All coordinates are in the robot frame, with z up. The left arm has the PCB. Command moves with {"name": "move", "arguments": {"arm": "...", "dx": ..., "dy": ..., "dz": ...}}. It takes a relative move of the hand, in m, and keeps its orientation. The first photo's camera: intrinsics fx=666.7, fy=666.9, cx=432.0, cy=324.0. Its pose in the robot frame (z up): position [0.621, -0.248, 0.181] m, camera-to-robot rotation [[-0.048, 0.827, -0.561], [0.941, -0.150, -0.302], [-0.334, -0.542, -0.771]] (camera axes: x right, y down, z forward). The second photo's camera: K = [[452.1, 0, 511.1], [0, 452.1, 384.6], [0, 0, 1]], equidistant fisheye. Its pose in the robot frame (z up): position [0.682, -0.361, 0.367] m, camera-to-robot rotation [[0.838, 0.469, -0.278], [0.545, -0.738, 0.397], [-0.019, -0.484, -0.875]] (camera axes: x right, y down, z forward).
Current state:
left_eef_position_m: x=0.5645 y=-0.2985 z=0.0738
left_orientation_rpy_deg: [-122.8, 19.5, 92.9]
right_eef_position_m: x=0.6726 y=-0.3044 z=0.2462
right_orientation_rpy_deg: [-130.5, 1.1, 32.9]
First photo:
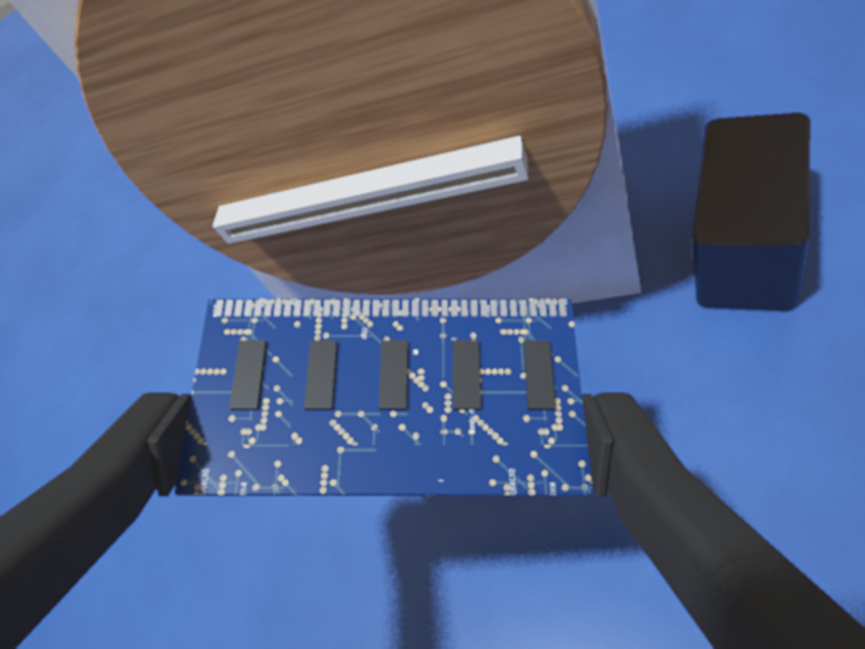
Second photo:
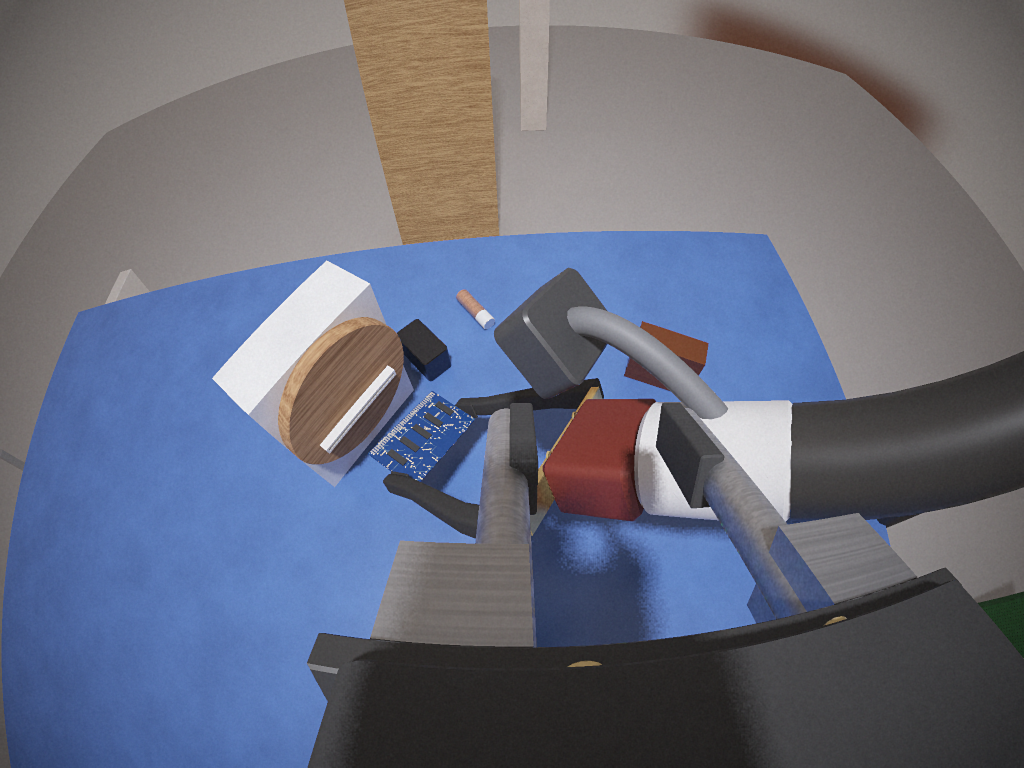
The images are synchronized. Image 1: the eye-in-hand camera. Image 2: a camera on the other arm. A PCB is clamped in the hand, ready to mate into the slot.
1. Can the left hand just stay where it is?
{"name": "move", "arguments": {"arm": "left", "dx": 0.0000, "dy": 0.0000, "dz": 0.0000}}
